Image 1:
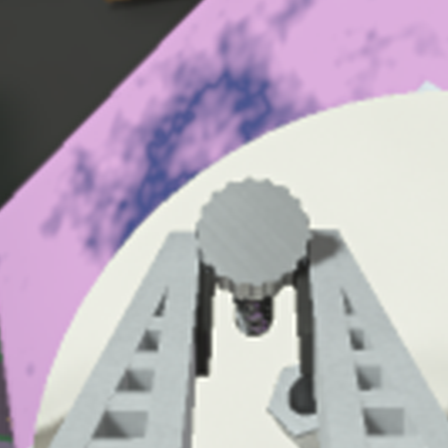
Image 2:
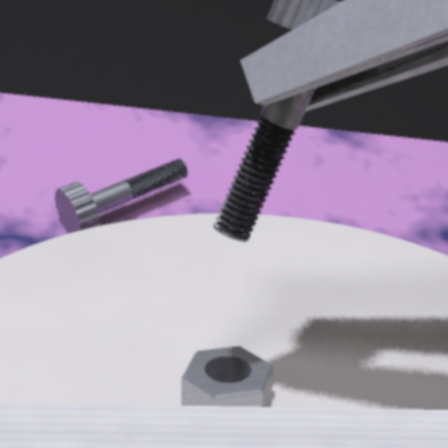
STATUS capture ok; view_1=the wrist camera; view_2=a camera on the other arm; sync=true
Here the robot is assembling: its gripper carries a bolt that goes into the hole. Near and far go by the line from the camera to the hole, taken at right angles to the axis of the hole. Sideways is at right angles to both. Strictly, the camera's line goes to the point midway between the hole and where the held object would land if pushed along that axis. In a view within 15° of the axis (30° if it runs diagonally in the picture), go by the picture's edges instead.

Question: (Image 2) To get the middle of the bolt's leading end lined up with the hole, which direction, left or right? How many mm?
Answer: Right, 0.2 mm
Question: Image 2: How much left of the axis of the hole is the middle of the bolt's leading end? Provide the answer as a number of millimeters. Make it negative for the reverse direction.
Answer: 0.2
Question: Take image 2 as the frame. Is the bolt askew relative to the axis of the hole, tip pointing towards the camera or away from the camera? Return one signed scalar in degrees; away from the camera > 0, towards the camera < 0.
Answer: -12
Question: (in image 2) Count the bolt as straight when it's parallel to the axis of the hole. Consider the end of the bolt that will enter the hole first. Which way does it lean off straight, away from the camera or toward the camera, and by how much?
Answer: Toward the camera, 12°
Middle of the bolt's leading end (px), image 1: x=253, y=319
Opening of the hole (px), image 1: x=309, y=394
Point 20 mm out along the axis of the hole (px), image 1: x=268, y=333
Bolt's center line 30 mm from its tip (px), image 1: x=253, y=247
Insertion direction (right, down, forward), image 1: [0.33, 0.60, 0.73]
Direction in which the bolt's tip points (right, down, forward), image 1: [-0.01, 0.43, 0.90]
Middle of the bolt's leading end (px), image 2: x=230, y=233
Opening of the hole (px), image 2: x=228, y=369
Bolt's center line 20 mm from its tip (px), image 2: x=284, y=108
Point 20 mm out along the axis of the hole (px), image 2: x=231, y=259
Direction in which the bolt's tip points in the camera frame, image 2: [-0.37, 0.89, 0.26]
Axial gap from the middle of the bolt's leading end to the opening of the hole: 24.6 mm
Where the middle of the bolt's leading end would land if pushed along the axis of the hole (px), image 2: x=226, y=371
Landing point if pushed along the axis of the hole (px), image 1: x=305, y=395
